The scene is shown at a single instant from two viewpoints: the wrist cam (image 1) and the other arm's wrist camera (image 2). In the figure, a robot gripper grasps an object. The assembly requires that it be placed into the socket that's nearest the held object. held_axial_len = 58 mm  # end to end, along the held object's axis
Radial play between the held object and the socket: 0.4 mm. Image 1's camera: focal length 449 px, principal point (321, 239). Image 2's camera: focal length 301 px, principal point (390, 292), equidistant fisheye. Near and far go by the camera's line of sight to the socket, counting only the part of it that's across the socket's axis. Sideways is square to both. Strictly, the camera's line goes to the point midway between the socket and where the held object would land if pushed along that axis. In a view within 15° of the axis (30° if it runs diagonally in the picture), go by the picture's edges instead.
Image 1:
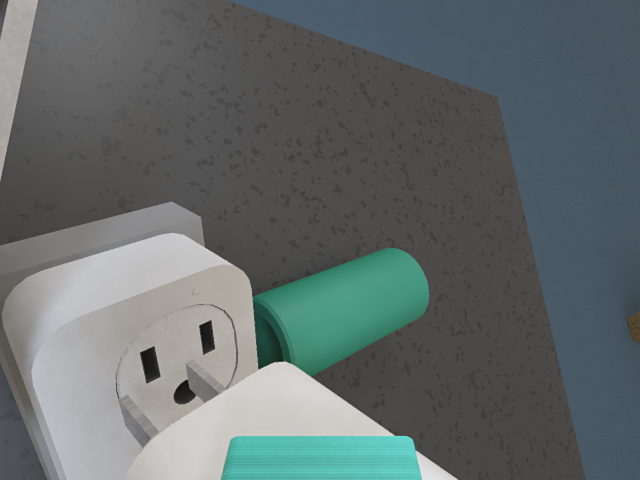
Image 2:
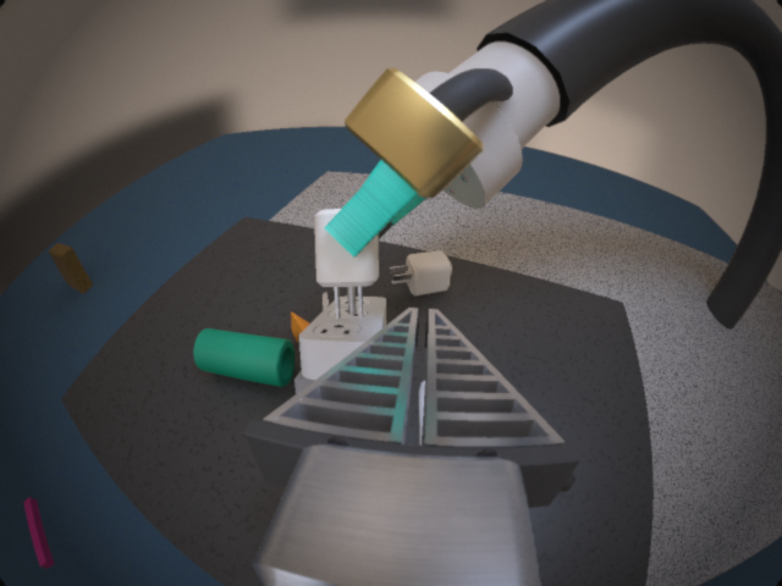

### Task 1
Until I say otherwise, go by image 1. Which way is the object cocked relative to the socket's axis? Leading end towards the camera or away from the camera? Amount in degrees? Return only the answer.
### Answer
1.4° towards
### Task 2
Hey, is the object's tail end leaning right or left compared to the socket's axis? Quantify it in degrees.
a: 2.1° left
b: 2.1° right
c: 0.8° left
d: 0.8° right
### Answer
b
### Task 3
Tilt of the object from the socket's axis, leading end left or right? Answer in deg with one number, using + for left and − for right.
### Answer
2.1
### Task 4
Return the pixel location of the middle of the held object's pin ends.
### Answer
(163, 410)
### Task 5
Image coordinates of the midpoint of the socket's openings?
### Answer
(183, 370)
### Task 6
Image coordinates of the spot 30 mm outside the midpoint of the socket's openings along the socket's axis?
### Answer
(270, 458)
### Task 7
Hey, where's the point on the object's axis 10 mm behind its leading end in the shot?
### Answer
(191, 441)
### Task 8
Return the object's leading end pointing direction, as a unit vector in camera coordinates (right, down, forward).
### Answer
[-0.72, -0.30, 0.63]
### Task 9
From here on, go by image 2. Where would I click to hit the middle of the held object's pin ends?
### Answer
(351, 316)
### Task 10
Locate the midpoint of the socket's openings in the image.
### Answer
(337, 329)
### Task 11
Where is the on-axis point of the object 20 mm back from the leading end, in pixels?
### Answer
(349, 280)
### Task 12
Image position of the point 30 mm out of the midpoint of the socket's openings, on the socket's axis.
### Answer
(336, 276)
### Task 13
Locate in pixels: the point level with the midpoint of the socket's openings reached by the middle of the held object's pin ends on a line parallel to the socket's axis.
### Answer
(351, 329)
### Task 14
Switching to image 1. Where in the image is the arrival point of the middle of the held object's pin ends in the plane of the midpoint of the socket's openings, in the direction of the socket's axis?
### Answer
(145, 389)
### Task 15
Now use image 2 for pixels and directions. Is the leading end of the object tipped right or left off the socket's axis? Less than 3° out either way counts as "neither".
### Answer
neither
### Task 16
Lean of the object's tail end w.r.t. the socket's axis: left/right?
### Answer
left
